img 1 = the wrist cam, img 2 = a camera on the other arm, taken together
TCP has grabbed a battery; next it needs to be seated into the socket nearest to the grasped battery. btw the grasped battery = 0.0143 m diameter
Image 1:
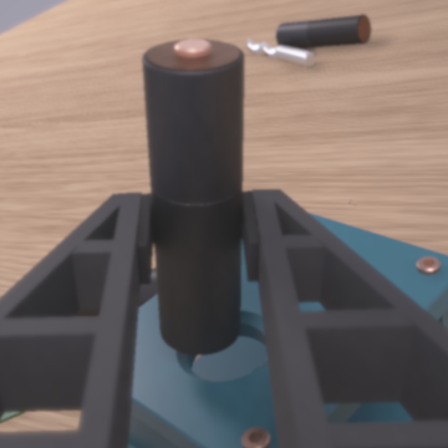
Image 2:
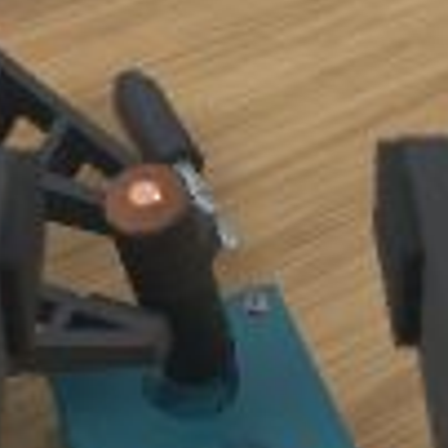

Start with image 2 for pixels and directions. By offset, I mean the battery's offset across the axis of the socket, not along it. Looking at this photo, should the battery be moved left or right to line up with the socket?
It should be moved left.

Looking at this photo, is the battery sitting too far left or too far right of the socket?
It's sitting too far right.

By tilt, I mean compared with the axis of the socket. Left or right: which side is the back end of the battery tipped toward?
Left

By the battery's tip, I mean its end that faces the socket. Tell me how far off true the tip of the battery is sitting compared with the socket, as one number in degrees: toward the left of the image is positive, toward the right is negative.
-5.9°

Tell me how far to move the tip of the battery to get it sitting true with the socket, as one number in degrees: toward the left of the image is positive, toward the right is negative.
5.9°

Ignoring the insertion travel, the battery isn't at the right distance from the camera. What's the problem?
It's too far from the camera.

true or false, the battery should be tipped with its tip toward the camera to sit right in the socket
true

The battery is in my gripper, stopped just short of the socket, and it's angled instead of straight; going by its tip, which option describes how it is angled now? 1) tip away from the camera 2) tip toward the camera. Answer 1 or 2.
1
